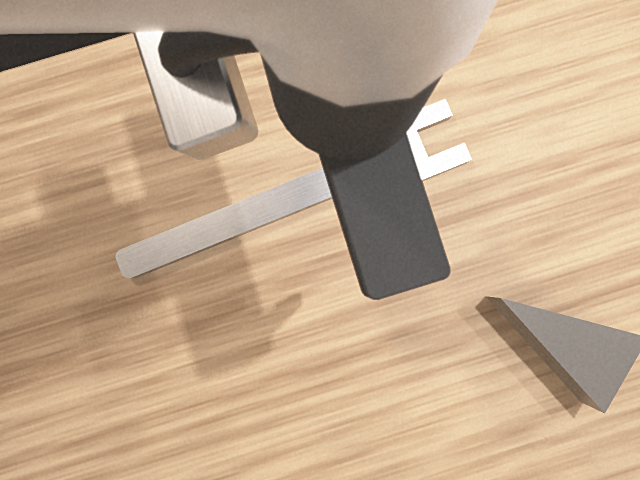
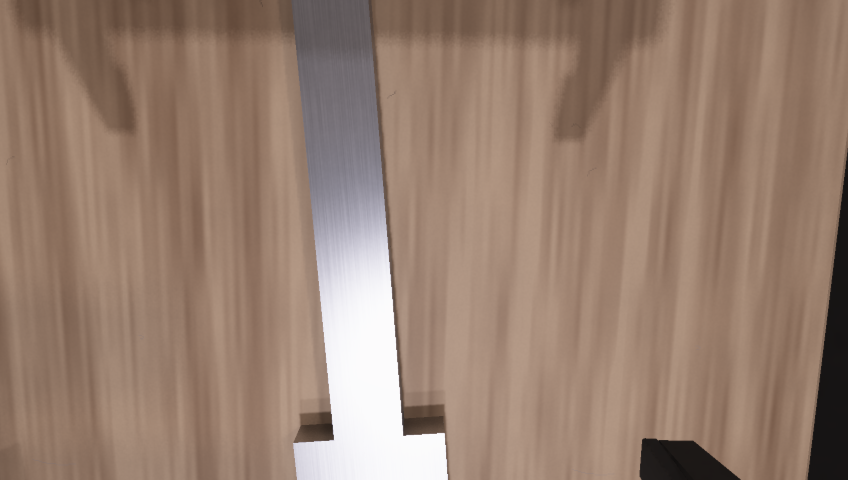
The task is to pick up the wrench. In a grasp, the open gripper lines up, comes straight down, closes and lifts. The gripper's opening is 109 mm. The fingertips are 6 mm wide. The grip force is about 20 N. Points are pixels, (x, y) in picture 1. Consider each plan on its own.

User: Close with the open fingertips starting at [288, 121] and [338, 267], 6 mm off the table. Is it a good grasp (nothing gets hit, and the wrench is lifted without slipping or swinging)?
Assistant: Yes

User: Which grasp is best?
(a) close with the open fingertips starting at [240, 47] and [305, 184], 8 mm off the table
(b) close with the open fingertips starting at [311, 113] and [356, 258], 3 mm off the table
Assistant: (b)

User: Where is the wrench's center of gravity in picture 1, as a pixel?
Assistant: [305, 192]

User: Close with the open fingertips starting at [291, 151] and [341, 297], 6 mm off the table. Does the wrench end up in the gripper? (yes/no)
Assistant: yes

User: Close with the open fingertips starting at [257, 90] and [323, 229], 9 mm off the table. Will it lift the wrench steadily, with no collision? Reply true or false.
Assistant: true

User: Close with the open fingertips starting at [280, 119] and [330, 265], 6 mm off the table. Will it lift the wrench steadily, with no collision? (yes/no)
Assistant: yes
